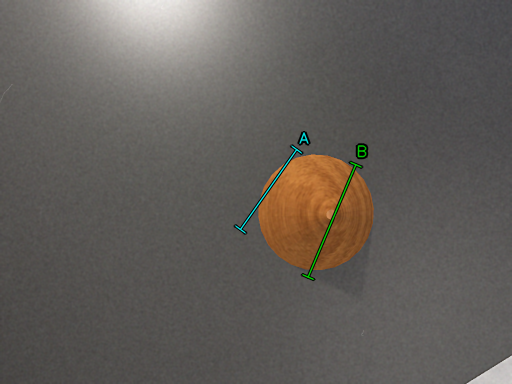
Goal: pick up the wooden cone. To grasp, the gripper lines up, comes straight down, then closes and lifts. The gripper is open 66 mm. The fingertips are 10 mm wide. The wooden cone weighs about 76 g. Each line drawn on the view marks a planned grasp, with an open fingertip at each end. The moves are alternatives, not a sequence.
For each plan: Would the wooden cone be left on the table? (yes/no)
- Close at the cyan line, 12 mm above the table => yes
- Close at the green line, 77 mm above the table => yes
